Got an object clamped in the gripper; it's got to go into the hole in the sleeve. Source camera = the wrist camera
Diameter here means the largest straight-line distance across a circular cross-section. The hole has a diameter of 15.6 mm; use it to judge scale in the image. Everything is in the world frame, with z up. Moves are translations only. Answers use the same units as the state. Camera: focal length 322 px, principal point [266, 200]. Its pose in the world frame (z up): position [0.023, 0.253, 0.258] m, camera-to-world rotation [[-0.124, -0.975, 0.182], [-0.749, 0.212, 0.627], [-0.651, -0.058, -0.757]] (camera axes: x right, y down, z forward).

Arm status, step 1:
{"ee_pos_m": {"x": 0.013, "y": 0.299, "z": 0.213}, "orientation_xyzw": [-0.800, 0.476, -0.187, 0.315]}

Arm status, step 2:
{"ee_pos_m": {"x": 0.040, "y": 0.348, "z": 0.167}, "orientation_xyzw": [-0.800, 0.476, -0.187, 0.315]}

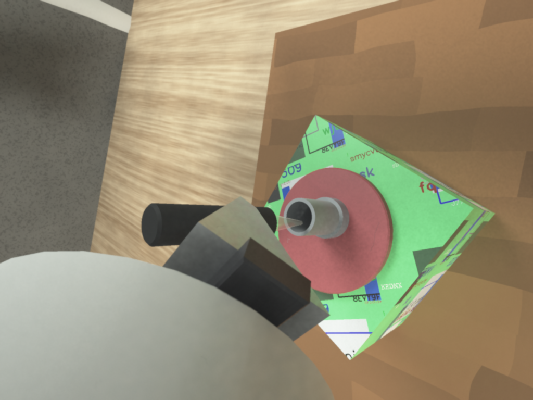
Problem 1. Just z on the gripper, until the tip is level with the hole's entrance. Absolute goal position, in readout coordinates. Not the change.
{"x": 0.040, "y": 0.348, "z": 0.166}

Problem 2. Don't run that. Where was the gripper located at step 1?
{"x": 0.013, "y": 0.299, "z": 0.213}

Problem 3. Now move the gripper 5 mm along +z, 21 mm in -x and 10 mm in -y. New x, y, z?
{"x": 0.019, "y": 0.338, "z": 0.172}
